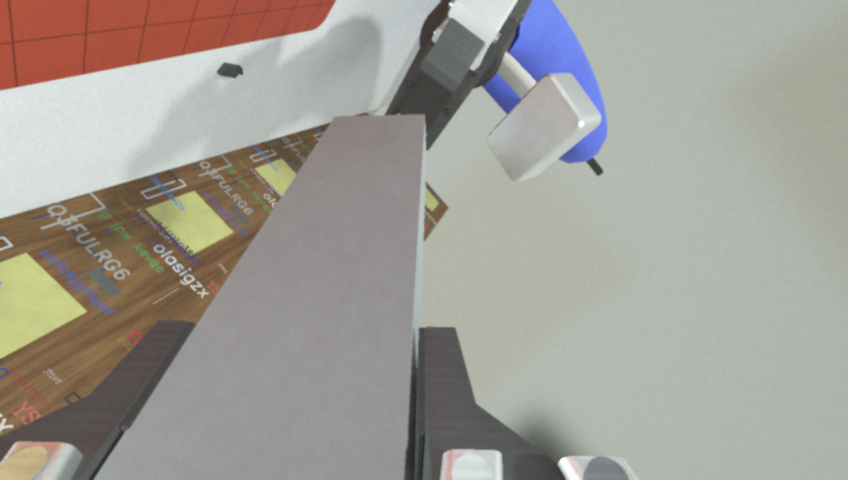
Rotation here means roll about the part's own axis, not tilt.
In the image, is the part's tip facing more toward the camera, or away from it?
Away

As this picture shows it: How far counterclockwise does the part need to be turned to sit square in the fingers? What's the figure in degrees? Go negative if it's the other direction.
-4

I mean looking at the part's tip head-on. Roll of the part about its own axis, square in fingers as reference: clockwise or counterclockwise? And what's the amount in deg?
4° clockwise
